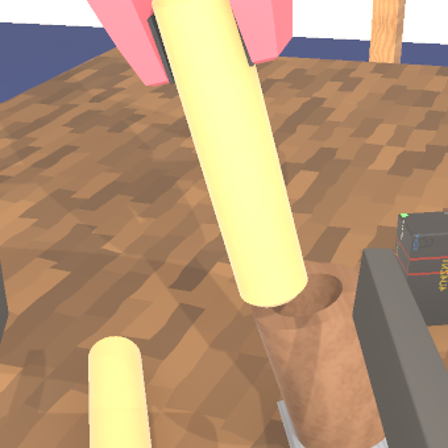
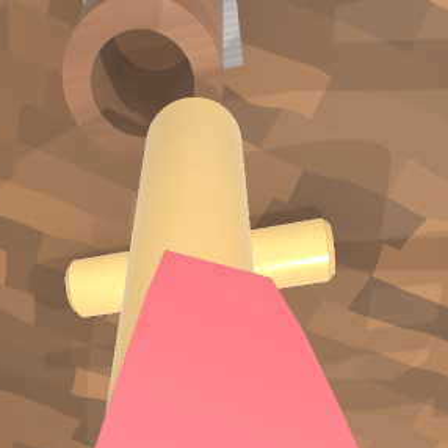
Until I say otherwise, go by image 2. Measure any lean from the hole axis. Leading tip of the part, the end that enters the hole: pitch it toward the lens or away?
Toward the lens

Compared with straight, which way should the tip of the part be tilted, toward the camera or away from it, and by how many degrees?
Toward the camera, 3°

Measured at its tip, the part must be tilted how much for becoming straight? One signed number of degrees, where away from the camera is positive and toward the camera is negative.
-3°

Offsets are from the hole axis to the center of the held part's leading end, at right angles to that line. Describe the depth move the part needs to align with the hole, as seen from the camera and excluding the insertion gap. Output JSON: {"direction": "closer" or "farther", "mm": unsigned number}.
{"direction": "closer", "mm": 4.6}

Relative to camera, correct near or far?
Near

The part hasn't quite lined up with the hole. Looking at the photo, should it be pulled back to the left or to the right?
It should be pulled back to the left.

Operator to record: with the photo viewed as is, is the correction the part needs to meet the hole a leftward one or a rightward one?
Leftward

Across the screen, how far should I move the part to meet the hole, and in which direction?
11.4 mm to the left
